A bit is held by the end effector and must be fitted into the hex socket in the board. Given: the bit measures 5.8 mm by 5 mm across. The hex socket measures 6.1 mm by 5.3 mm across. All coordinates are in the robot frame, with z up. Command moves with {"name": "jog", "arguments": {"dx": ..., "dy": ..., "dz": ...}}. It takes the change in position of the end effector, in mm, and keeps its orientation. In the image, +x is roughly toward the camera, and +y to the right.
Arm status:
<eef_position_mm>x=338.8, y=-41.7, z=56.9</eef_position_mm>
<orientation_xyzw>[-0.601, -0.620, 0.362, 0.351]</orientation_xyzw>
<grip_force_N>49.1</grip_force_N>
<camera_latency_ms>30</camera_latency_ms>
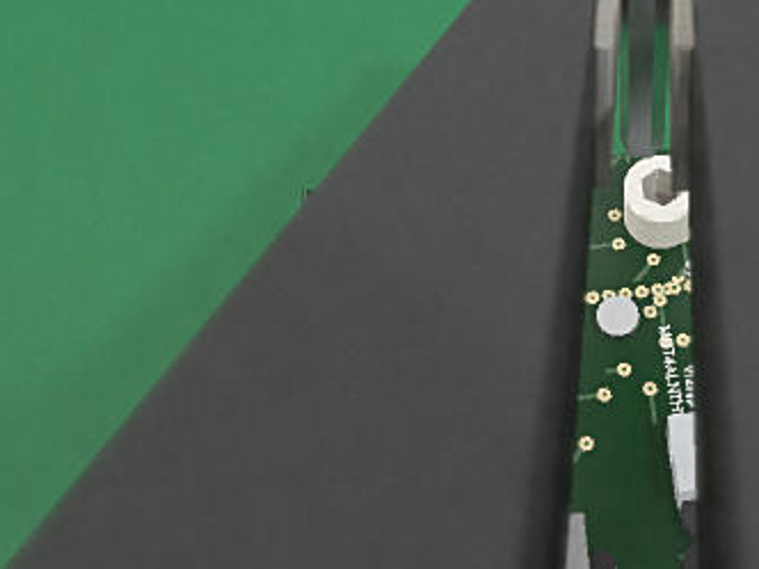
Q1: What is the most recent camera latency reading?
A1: 30 ms

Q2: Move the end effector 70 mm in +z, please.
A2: {"name": "jog", "arguments": {"dx": 0.0, "dy": 0.0, "dz": 70.0}}

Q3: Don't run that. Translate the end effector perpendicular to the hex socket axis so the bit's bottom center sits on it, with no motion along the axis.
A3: {"name": "jog", "arguments": {"dx": 0.3, "dy": 2.8, "dz": 0.0}}
